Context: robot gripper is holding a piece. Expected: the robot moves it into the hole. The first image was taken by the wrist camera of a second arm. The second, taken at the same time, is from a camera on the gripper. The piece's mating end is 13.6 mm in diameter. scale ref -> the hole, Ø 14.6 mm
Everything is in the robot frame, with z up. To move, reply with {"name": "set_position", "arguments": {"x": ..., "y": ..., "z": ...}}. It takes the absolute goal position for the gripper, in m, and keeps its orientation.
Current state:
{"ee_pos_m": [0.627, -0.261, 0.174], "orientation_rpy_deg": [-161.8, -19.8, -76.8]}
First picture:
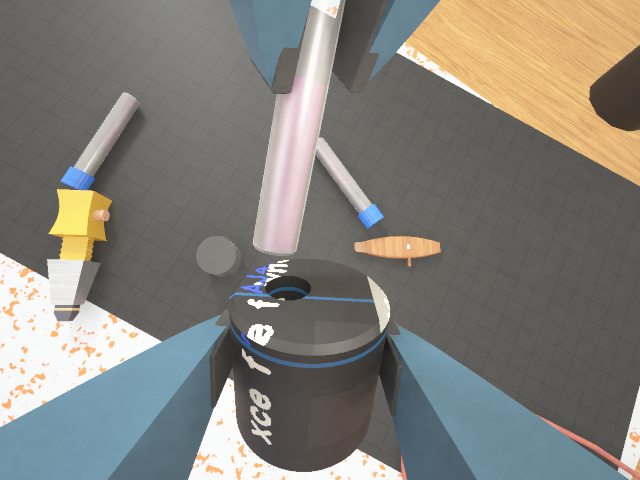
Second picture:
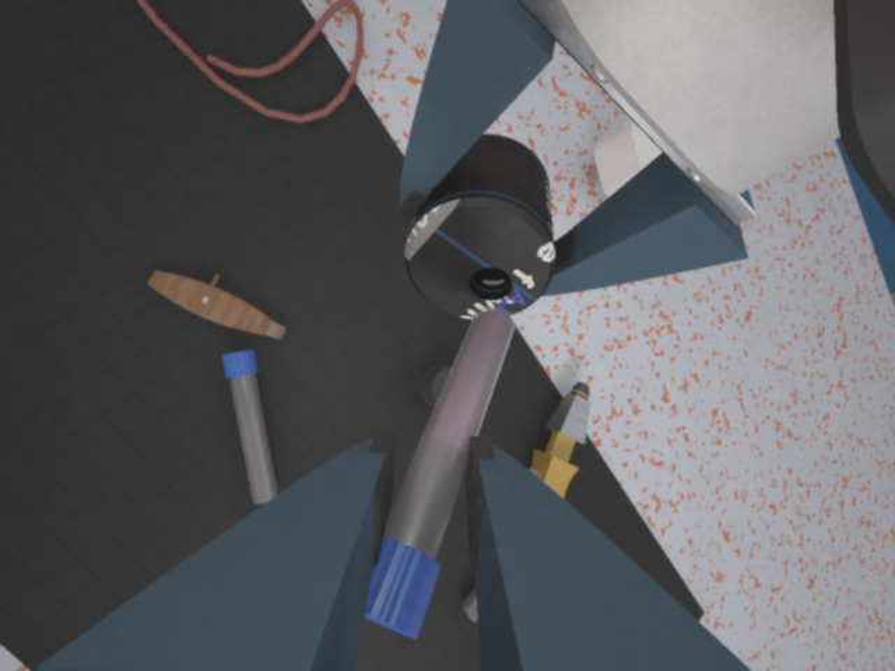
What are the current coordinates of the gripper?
[0.627, -0.261, 0.174]
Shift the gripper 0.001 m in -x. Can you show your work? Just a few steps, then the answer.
Now at [0.627, -0.261, 0.174]
Move by [-0.001, 0.000, 0.000]
x: 0.627 - 0.001 = 0.626
y: -0.261 + 0.000 = -0.261
z: 0.174 + 0.000 = 0.174
Answer: {"name": "set_position", "arguments": {"x": 0.626, "y": -0.261, "z": 0.174}}
